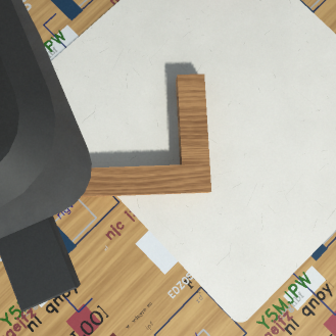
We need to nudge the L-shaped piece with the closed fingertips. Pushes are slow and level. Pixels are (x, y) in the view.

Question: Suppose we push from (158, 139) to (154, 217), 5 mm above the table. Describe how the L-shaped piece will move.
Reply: It slides along with almost no turn.

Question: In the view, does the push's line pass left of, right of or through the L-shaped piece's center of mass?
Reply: Through it

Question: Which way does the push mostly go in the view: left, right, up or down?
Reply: down
